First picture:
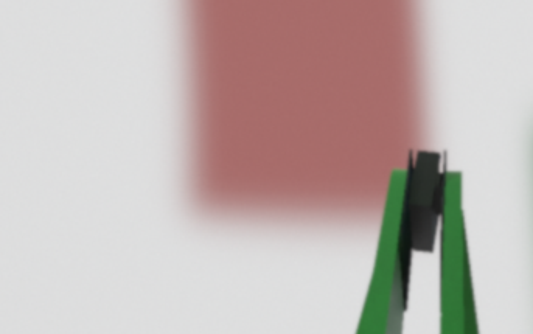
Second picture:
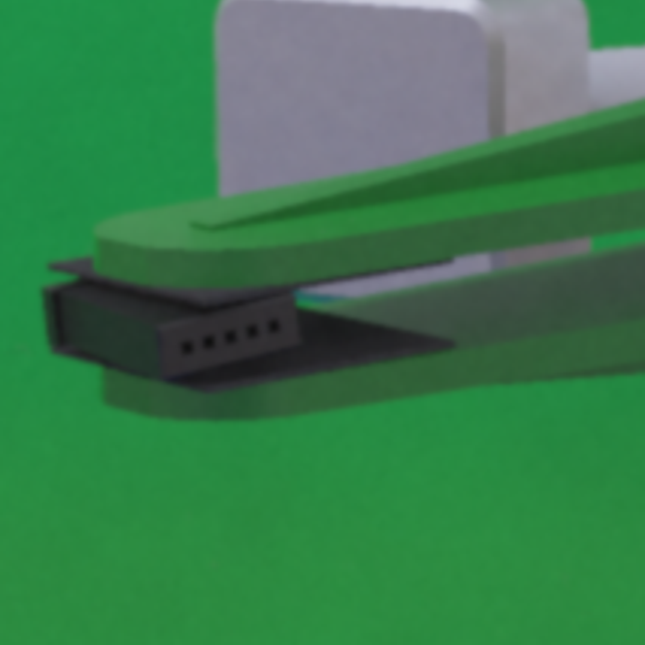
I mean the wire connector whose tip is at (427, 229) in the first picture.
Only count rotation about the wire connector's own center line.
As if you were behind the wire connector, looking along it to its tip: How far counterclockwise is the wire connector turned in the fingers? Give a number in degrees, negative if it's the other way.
-5

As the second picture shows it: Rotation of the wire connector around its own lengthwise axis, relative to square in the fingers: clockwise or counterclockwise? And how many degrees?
5° counterclockwise
